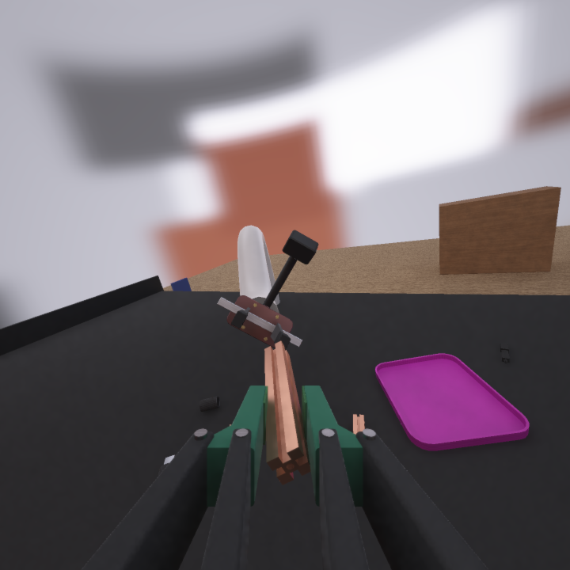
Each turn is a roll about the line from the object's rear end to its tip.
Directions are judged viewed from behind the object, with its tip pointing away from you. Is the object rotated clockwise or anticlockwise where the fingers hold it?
anticlockwise

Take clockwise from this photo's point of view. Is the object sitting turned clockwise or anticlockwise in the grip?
anticlockwise

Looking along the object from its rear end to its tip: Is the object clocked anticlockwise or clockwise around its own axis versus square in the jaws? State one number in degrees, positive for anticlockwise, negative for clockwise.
26.5
